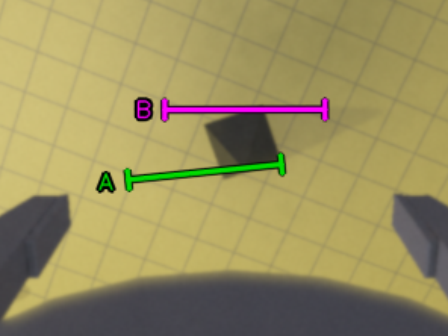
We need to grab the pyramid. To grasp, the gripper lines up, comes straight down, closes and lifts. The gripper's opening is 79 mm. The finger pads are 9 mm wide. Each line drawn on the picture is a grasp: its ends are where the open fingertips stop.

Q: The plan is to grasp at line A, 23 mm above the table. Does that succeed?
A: Yes.
